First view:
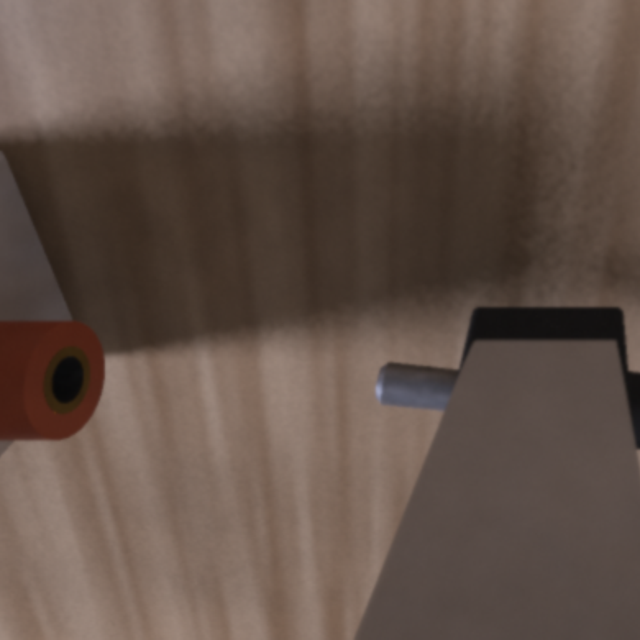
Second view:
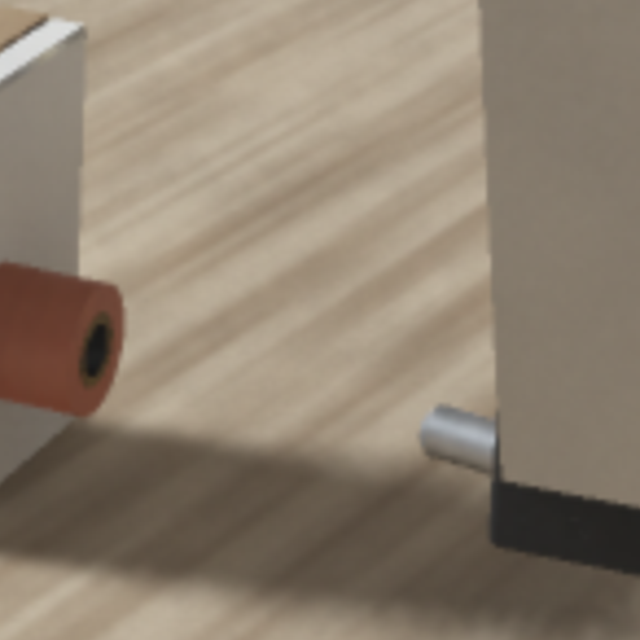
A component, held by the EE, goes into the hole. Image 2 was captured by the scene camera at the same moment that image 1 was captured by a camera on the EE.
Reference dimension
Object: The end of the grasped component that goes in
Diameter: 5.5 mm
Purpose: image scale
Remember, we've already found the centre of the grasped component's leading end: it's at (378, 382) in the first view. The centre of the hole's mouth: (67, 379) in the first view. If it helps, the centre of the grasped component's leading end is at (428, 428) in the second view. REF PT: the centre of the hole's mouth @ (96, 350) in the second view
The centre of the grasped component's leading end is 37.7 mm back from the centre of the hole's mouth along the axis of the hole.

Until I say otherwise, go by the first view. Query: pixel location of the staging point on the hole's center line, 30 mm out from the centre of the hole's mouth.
(316, 378)
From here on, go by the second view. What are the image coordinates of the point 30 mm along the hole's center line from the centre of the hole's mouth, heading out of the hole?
(361, 408)
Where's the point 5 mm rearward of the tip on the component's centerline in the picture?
(471, 441)
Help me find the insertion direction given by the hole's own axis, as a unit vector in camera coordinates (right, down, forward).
[-0.90, -0.20, 0.38]
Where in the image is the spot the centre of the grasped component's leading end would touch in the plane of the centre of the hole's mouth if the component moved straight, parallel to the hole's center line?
(92, 354)
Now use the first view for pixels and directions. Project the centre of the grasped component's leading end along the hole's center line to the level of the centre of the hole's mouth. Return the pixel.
(71, 383)
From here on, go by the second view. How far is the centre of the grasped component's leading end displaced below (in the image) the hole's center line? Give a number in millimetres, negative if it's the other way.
1
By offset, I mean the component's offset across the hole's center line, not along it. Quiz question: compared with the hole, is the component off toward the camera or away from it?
Toward it
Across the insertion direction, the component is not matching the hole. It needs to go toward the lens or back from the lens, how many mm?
Back from the lens, 1 mm.
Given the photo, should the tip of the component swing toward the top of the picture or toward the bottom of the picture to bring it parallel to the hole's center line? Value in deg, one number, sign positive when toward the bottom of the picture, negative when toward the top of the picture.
4.2
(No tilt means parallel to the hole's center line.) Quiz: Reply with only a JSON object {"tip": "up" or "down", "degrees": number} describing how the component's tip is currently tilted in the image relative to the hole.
{"tip": "up", "degrees": 4.2}
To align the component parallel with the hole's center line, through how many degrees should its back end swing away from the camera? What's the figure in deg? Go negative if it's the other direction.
7.9
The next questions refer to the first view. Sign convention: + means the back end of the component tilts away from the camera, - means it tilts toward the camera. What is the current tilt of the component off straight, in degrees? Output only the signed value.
+6.2
